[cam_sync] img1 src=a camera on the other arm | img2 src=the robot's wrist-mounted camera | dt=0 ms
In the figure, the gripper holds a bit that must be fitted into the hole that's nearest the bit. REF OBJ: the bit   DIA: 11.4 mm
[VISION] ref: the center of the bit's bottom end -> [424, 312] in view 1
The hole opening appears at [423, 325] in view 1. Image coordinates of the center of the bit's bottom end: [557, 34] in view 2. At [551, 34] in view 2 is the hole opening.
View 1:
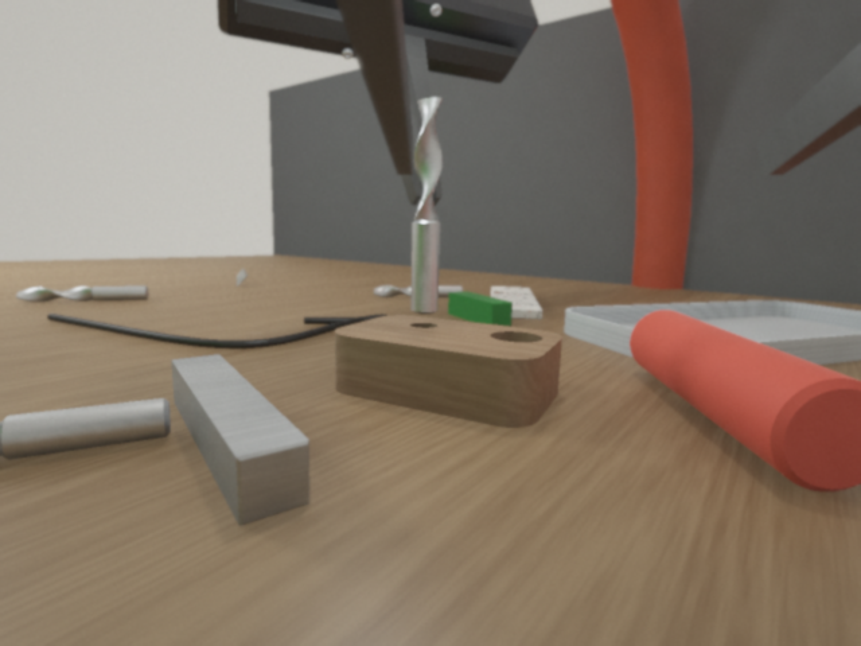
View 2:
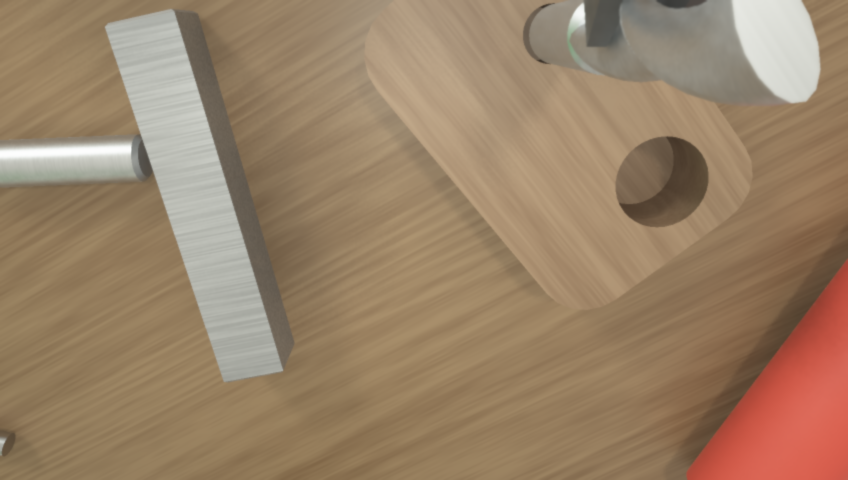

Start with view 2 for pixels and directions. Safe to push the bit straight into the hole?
Yes. It's lined up and straight, so slide it straight in.
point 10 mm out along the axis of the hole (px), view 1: [424, 301]
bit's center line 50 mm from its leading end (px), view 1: [427, 189]
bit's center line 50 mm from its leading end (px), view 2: [635, 34]
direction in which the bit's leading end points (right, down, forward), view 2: [0.00, -0.30, 0.95]
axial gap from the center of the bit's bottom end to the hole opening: 5.5 mm
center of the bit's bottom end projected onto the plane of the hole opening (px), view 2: [552, 34]
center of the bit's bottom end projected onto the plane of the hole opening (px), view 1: [424, 325]

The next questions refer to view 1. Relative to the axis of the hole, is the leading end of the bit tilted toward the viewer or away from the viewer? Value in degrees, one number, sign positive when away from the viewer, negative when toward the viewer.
0.0
